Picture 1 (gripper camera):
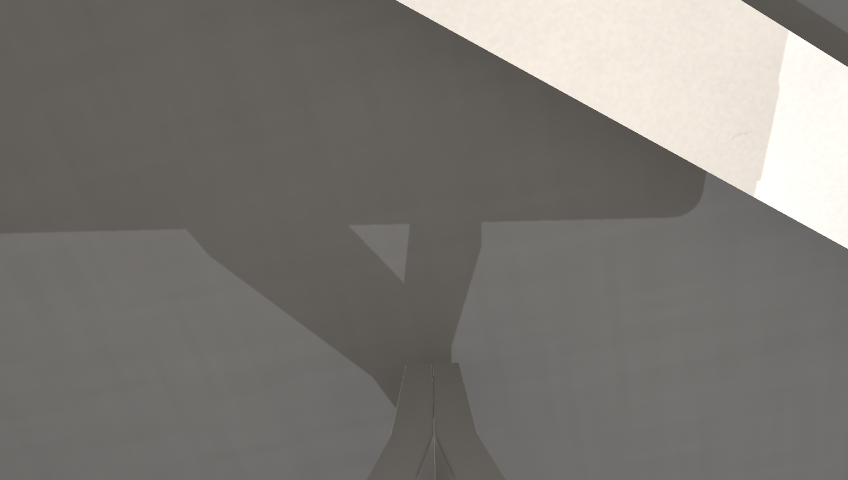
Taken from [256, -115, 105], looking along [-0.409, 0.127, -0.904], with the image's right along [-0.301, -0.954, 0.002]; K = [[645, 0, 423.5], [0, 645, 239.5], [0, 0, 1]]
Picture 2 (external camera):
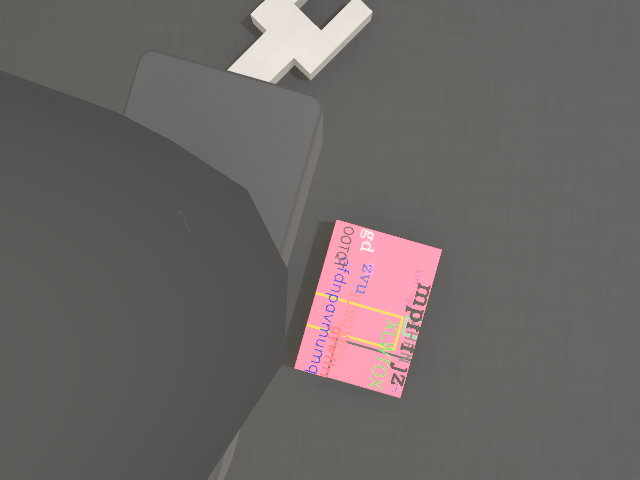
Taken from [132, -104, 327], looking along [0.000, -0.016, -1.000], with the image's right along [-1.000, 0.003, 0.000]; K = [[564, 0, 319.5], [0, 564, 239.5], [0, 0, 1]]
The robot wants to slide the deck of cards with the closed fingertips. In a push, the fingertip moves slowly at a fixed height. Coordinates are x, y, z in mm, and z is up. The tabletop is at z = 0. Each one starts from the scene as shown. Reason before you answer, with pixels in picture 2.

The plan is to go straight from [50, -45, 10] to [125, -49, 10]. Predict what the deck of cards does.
Center of mass: [367, 307]
Path: [466, 353] to [331, 346]
Looking along the push, its line passes 23 mm left of the center of mass.
Pushing on the left turns it clockwise.
Answer: It slides, and turns clockwise by about 50° (seen from above).

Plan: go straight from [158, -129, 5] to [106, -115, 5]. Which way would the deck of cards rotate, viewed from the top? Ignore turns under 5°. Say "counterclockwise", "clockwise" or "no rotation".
Center of mass: [367, 307]
Path: [273, 205] to [364, 229]
Looking along the push, its line passes 42 mm left of the center of mass.
Pushing on the left turns it clockwise.
Answer: clockwise

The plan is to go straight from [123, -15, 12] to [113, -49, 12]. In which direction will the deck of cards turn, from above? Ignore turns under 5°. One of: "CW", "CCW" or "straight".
Center of mass: [367, 307]
Path: [336, 408] to [353, 348]
Looking along the push, its line passes 2 mm left of the center of mass.
That leaves almost no lever to turn it.
Answer: straight

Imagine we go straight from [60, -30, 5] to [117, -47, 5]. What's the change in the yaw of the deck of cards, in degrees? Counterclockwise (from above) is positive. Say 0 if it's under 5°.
Center of mass: [367, 307]
Path: [446, 377] to [346, 349]
Looking along the push, its line passes 26 mm left of the center of mass.
Pushing on the left turns it clockwise.
Answer: -39

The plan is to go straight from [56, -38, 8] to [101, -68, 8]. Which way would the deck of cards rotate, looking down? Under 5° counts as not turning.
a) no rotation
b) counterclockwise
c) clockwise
Center of mass: [367, 307]
Path: [454, 364] to [374, 312]
The line of the push goes through the center of mass.
That leaves almost no lever to turn it.
Answer: a

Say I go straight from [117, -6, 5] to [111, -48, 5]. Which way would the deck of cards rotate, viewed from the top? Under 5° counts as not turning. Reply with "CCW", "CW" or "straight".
Center of mass: [367, 307]
Path: [347, 420] to [357, 346]
Looking along the push, its line passes 2 mm left of the center of mass.
That leaves almost no lever to turn it.
Answer: straight
